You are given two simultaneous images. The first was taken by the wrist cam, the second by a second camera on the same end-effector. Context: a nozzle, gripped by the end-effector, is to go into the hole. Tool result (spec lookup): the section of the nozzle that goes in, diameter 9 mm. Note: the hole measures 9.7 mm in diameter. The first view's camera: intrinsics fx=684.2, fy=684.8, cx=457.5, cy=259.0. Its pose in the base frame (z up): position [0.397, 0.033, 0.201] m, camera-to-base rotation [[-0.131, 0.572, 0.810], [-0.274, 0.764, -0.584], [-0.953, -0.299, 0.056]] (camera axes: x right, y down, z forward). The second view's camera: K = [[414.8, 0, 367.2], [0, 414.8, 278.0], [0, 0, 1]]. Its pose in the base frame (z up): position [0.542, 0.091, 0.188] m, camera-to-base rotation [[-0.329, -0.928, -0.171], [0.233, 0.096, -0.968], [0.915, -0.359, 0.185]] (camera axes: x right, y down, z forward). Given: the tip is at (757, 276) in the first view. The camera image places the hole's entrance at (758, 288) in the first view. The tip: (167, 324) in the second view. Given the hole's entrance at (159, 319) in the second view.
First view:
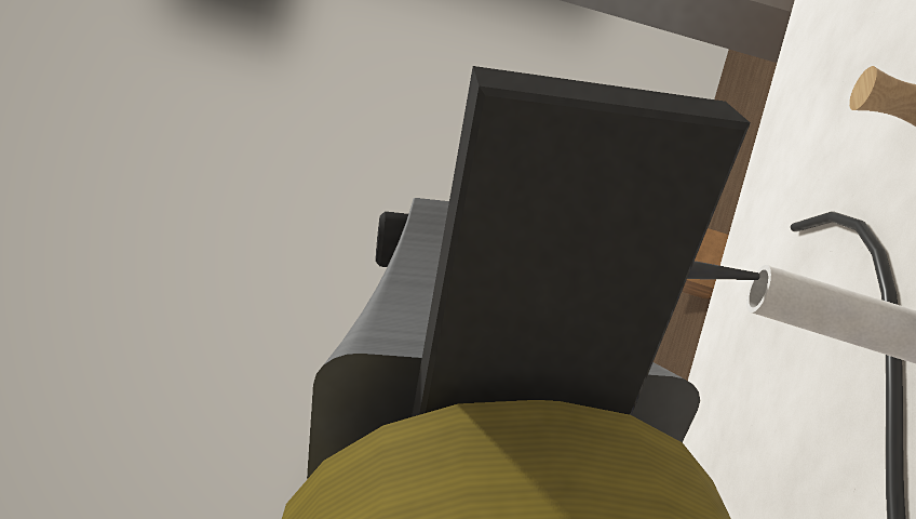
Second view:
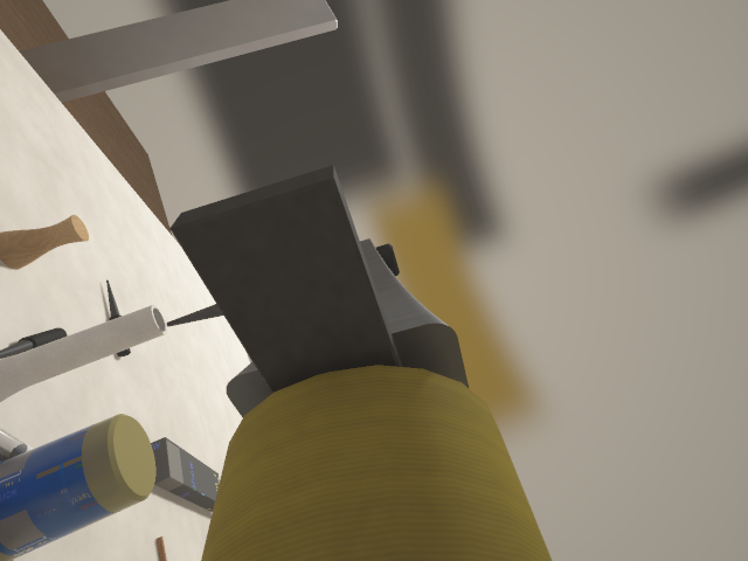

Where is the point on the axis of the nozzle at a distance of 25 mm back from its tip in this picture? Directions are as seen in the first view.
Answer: (660, 266)
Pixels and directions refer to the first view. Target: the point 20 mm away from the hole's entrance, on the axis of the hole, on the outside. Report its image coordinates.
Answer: (678, 264)
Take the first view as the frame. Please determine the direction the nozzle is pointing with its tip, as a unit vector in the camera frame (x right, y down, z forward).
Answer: [0.98, 0.10, 0.15]
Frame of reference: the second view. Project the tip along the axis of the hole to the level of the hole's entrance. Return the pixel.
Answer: (163, 326)
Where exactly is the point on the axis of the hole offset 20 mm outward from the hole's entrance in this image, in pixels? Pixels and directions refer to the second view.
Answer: (211, 300)
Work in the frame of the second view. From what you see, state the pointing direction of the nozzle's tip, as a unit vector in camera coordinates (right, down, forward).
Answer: [-0.96, 0.27, 0.09]
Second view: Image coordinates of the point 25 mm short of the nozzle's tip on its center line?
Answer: (227, 307)
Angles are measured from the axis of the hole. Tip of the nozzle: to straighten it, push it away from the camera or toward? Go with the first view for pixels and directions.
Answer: Toward
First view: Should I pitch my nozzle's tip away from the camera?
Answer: No.
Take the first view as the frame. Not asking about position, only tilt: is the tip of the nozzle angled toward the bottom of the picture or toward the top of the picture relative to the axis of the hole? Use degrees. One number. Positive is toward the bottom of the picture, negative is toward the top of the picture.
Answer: -11
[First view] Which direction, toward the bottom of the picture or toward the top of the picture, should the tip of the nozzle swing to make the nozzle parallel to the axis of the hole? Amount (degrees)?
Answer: 11° down
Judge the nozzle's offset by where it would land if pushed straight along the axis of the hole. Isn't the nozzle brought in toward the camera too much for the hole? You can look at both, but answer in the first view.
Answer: Yes
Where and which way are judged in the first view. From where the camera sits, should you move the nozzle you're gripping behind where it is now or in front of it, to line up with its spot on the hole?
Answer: Behind
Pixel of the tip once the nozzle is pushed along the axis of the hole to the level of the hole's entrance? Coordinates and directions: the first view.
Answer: (764, 278)
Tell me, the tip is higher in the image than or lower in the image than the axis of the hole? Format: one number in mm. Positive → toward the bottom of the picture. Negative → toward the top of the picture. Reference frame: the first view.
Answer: -2.8
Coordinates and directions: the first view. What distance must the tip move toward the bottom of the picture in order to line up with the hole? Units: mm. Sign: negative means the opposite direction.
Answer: 2.8
